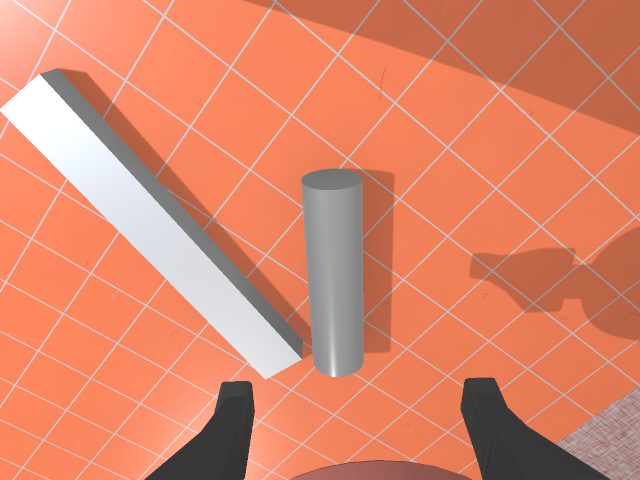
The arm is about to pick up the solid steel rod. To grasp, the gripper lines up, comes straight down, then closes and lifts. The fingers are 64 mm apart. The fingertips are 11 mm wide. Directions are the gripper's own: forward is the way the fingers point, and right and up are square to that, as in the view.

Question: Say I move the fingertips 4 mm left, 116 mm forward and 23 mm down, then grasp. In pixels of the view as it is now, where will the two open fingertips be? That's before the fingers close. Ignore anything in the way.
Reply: (274, 270) and (393, 268)

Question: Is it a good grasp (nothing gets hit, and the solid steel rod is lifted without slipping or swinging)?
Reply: Yes
